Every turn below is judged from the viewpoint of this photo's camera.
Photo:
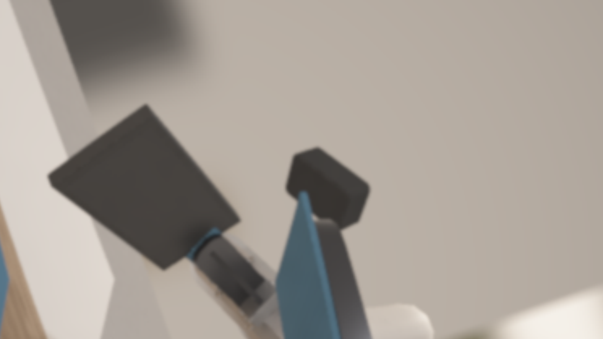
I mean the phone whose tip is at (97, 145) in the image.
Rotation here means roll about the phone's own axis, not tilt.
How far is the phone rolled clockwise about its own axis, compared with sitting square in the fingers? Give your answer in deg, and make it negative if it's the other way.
16
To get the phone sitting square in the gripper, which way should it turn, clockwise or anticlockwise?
anticlockwise
